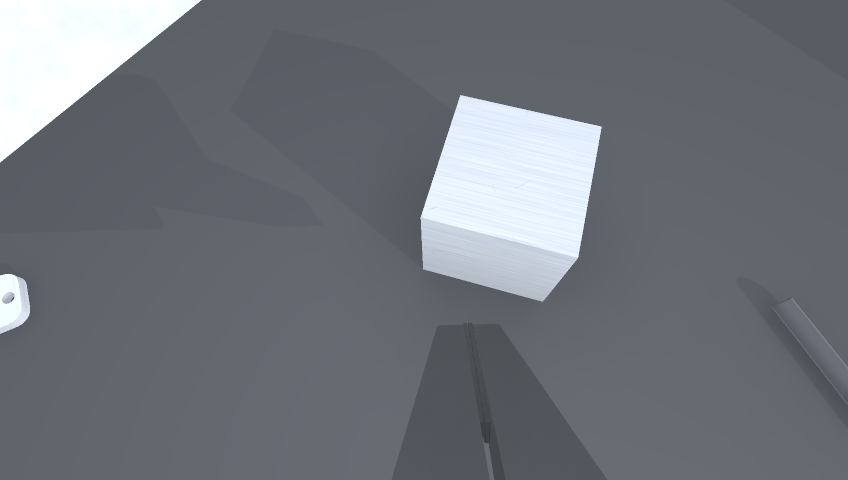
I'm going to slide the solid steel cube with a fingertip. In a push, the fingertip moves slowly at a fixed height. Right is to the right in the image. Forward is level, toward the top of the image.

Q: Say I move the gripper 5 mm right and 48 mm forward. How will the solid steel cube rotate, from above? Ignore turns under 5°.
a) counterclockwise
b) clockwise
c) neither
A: b

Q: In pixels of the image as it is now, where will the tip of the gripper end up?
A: [479, 169]

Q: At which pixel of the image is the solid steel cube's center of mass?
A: [504, 204]

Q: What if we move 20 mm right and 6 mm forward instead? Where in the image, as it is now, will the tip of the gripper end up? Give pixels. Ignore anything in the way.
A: [543, 308]

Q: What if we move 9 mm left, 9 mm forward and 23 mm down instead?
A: [433, 317]

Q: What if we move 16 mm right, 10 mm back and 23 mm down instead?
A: [518, 381]

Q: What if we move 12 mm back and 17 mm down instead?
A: [464, 387]

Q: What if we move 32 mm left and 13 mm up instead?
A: [330, 320]
